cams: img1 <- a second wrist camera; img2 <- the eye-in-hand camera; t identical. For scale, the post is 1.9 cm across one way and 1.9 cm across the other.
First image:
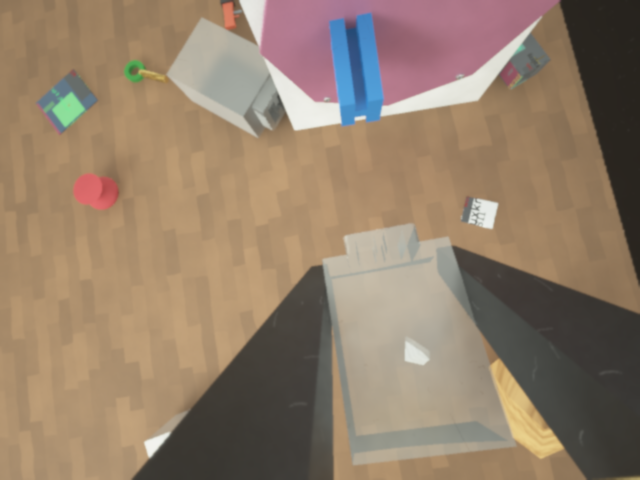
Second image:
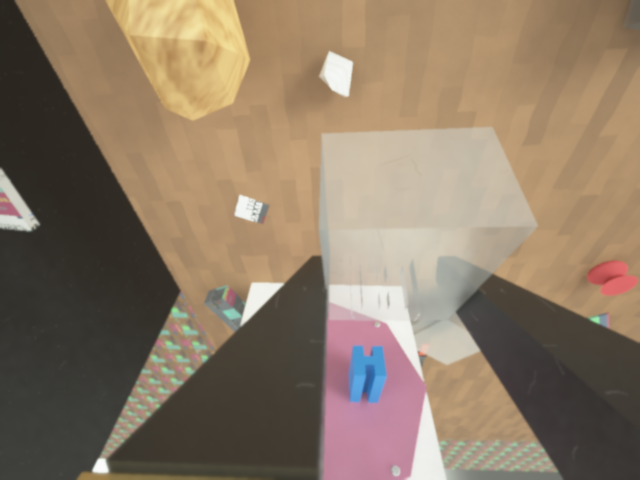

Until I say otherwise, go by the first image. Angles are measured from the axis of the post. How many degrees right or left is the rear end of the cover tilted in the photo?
5° right.
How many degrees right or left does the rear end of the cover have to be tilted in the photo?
5° left.
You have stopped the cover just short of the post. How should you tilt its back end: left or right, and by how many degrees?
Left, 5°
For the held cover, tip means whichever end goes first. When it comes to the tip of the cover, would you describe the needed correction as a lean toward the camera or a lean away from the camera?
Toward
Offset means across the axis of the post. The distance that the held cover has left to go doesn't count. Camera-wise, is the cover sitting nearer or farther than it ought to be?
farther
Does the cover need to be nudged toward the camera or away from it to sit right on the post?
Toward it
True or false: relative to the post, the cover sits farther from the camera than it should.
True
